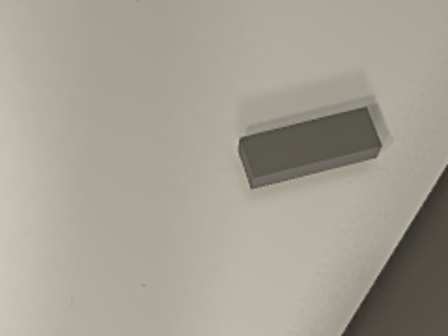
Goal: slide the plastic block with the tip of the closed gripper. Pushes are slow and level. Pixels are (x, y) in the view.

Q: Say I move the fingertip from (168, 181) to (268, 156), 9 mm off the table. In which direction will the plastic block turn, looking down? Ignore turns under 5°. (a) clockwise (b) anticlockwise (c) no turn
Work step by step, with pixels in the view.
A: In the view, it goes mostly right.
The center of mass is at (308, 147).
The push's line passes through the center of mass.
Pushing right, through the center of mass, slides it with almost no turn.
Answer: c
